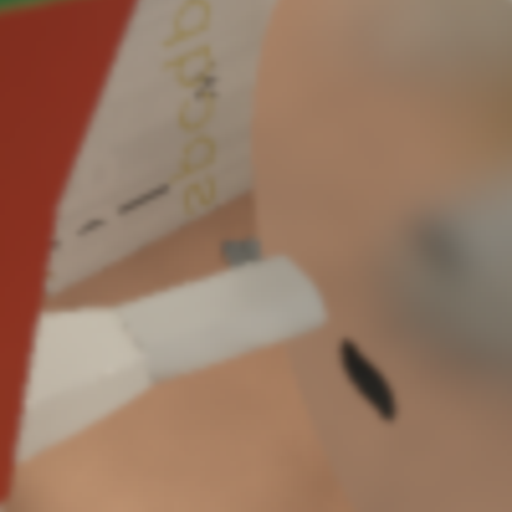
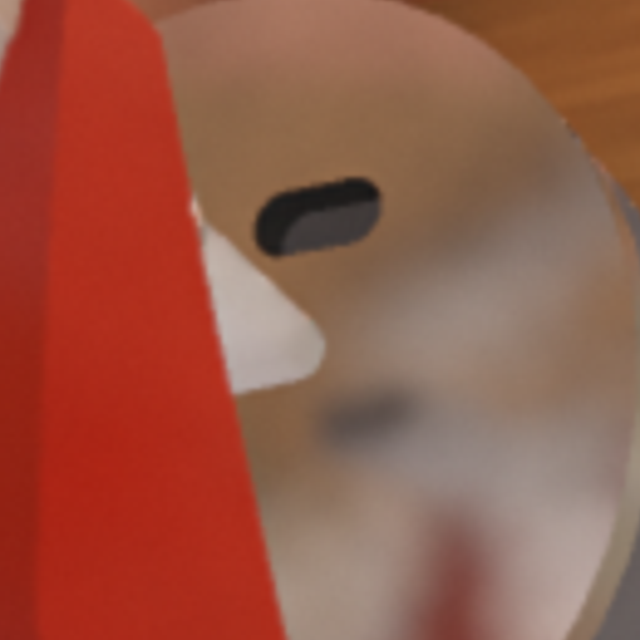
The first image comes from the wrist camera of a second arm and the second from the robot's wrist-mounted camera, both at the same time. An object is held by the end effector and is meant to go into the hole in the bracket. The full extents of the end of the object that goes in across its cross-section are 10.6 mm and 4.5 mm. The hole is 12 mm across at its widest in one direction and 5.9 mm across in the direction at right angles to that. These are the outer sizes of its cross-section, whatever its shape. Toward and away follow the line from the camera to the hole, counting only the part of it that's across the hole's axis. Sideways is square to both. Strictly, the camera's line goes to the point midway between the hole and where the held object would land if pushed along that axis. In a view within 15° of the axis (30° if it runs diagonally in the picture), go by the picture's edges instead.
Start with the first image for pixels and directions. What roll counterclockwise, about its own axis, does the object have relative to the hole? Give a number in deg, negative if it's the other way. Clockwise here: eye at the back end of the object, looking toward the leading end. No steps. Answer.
+6.2
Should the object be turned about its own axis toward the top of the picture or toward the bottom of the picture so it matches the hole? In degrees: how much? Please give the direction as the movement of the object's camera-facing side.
down, 6.2 degrees
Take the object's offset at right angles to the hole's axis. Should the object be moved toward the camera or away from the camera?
away from the camera
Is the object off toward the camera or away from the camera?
toward the camera
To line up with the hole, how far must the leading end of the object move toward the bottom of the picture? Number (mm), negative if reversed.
+11
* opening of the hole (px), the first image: (367, 379)
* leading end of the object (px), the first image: (303, 289)
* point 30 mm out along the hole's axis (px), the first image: (109, 473)
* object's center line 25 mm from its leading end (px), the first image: (61, 369)
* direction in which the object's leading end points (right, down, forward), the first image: [0.88, -0.33, 0.35]
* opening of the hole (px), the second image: (316, 217)
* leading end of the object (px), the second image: (261, 360)
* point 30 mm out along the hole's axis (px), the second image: (96, 47)
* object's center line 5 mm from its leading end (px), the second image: (229, 333)
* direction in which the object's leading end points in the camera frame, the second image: [0.37, 0.54, 0.76]
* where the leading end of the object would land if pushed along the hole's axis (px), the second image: (314, 391)
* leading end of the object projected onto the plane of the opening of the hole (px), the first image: (371, 267)
